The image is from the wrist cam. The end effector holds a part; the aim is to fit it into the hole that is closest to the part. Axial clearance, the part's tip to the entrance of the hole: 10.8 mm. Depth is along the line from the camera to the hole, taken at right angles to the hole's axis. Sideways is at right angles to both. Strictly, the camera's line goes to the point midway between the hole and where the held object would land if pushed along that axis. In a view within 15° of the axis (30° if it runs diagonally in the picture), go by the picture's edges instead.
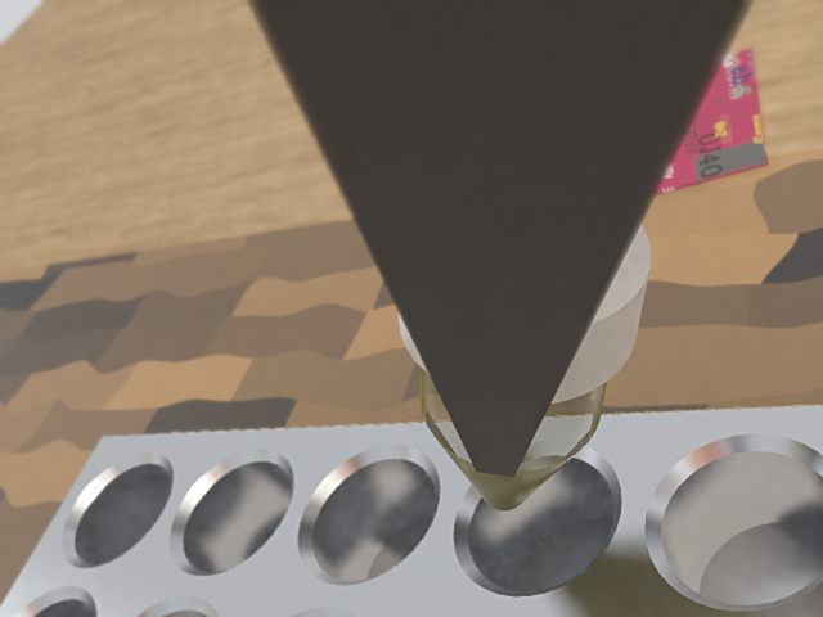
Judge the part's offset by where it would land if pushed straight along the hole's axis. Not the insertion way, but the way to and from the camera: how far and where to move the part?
1.8 mm farther from the camera
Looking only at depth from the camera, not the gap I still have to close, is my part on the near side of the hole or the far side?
It's on the near side.
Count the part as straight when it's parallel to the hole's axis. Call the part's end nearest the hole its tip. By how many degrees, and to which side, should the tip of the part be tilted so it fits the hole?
23° to the right
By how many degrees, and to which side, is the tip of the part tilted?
23° to the left
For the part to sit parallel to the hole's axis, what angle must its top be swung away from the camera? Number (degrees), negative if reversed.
13
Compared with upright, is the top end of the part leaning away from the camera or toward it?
toward
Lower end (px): (503, 494)
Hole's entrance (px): (534, 513)
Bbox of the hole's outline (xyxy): [463, 449, 610, 585]
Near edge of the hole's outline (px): (573, 567)
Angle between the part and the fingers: 0°
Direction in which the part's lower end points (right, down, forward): [0.01, 0.72, 0.69]
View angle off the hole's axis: 40°
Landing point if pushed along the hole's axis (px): (528, 528)
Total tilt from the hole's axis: 26°
